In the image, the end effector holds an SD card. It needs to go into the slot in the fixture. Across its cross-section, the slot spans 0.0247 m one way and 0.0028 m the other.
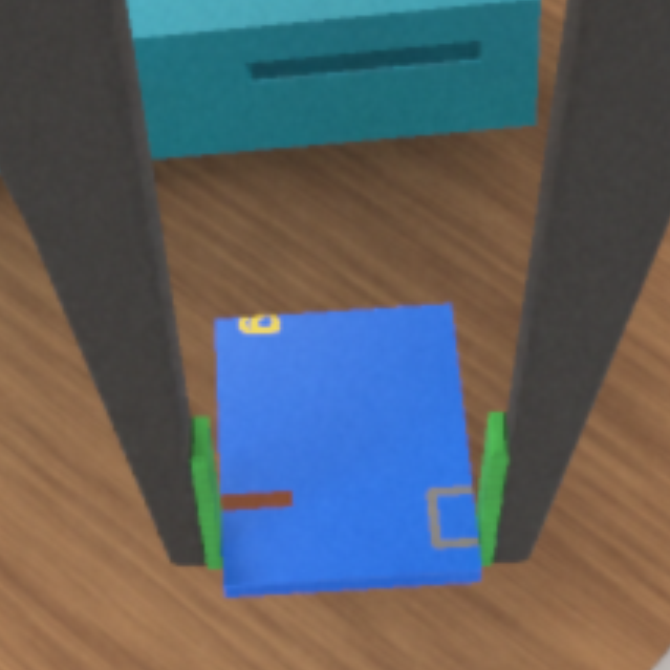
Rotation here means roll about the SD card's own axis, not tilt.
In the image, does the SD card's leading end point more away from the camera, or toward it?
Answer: away
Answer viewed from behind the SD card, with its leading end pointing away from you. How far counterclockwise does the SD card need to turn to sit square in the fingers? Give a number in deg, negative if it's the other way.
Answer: 0
